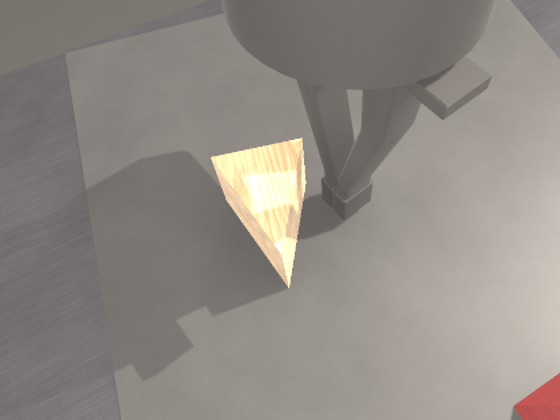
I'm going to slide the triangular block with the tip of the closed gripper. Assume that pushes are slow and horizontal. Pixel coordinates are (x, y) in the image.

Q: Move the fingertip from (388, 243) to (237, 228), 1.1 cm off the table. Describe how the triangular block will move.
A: It slides, and turns clockwise by about 60° (seen from above).
